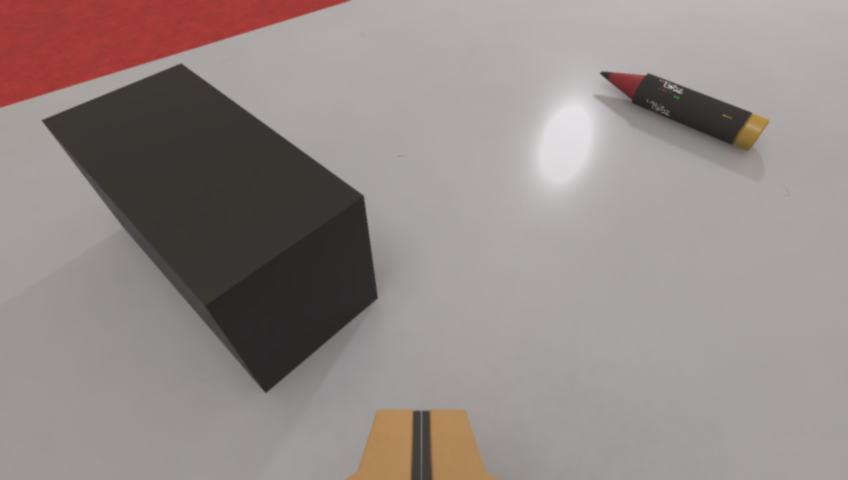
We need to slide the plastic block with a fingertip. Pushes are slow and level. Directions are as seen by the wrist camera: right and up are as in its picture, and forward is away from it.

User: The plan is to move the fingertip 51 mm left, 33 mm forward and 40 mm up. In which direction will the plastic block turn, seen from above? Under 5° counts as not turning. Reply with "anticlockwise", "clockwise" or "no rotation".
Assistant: no rotation

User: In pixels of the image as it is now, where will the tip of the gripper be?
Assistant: (251, 264)

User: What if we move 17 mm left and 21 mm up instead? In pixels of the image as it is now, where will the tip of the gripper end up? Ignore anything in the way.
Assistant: (345, 356)
